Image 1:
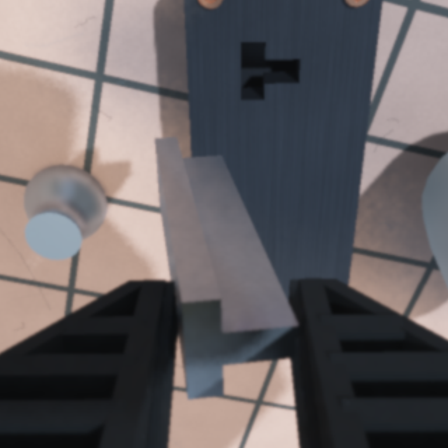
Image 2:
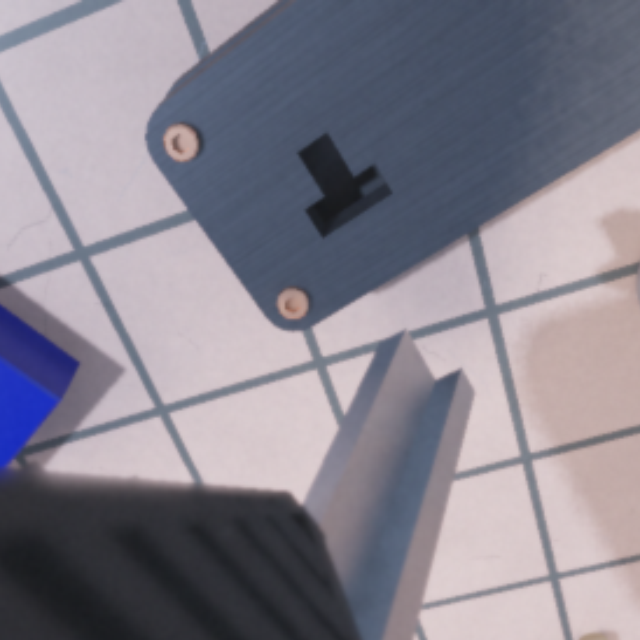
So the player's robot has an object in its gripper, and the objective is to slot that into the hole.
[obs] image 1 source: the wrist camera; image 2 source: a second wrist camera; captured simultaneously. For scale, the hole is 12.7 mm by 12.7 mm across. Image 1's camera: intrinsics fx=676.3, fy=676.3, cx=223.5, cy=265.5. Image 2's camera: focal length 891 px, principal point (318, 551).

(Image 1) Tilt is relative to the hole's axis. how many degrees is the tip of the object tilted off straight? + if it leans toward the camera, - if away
-10°
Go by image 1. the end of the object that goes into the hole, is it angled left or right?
left
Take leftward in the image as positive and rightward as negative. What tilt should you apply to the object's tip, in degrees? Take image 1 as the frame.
-8°
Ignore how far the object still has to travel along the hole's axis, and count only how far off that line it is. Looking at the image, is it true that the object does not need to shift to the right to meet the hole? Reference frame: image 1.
No
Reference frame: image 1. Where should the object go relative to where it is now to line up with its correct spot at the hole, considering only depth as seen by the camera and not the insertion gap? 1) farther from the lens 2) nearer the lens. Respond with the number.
2
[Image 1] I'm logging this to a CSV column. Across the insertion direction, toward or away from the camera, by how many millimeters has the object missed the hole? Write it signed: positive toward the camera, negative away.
-2
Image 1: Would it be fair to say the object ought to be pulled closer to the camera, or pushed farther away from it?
pulled
